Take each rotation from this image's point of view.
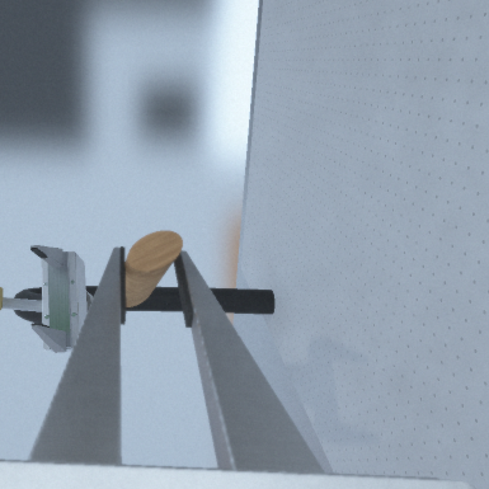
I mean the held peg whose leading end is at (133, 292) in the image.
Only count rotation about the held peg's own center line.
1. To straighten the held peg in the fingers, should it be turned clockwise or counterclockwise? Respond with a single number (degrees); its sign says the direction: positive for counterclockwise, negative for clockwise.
-29
